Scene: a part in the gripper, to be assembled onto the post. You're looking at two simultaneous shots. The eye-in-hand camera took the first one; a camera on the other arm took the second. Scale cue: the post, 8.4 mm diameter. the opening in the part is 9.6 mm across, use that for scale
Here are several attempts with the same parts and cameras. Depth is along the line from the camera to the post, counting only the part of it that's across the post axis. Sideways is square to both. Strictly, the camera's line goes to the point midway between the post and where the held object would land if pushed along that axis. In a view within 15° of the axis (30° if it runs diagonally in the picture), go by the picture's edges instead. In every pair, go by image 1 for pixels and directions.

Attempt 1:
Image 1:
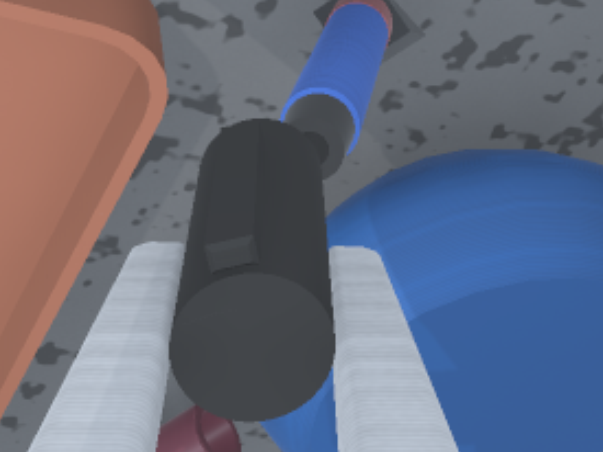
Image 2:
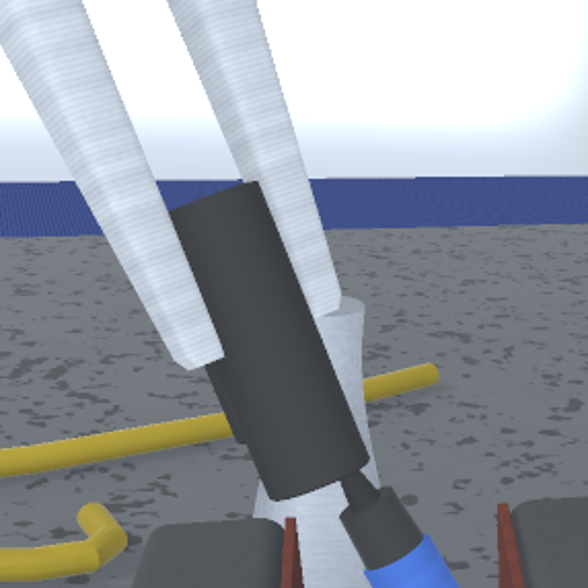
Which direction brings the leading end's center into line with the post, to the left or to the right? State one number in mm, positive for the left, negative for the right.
-3.8
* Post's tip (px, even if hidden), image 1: (303,165)

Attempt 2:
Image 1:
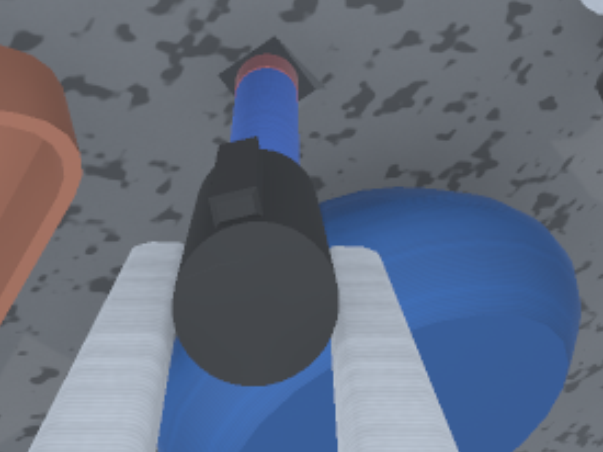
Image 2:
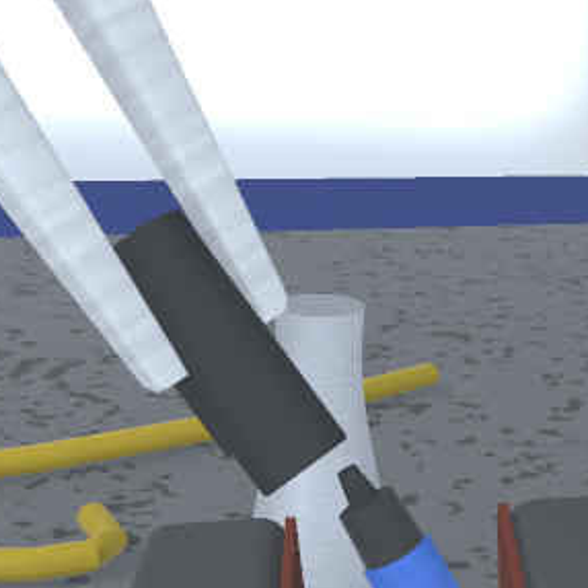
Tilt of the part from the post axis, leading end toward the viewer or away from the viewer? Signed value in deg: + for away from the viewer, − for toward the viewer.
12
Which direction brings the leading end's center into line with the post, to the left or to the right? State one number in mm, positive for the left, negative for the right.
-0.5
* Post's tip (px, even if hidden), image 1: (259,264)

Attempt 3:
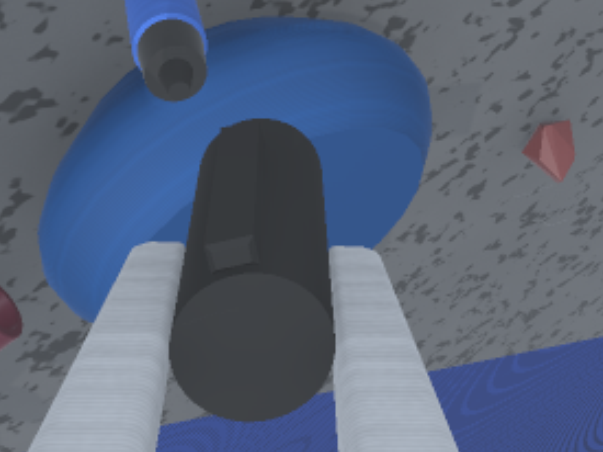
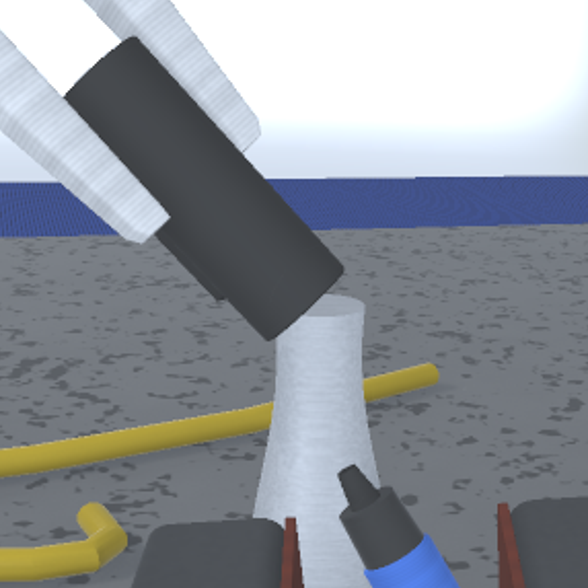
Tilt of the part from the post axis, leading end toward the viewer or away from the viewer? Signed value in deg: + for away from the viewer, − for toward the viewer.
10
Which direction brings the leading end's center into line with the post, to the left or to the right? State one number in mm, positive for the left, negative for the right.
6.3
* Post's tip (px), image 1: (179,91)
